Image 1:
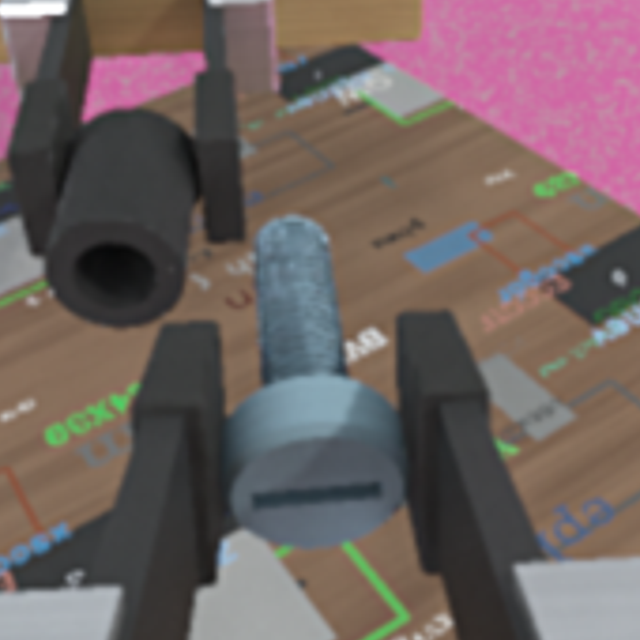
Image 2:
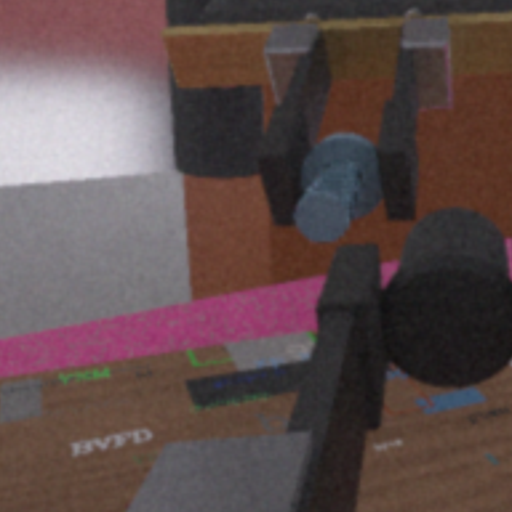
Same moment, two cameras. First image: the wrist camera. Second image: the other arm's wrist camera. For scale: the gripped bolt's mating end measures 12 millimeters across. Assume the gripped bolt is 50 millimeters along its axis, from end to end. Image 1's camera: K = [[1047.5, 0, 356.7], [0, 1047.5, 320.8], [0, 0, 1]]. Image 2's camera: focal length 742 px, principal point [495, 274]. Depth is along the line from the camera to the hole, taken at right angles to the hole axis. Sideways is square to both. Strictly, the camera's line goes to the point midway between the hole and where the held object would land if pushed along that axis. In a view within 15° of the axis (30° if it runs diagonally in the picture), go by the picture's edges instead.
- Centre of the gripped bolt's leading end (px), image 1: [290, 246]
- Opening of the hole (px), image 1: [115, 276]
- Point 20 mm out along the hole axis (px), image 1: [99, 356]
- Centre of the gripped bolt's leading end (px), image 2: [321, 218]
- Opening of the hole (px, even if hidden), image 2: [455, 257]
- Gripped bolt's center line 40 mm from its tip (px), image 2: [343, 180]
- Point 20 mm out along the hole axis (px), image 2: [457, 229]
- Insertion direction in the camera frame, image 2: [0.03, 0.36, -0.93]
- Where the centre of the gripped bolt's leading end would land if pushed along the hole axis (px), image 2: [316, 226]
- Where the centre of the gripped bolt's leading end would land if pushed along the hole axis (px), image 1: [290, 225]
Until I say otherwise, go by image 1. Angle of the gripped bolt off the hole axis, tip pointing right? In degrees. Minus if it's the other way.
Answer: -3
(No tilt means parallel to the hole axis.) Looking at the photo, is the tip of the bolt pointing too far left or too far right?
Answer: It's pointing too far left.
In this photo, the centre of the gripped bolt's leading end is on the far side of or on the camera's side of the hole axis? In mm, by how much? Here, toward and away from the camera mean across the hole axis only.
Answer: Camera's side, 13.3 mm
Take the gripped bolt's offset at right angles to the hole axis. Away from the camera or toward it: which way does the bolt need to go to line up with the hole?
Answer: away
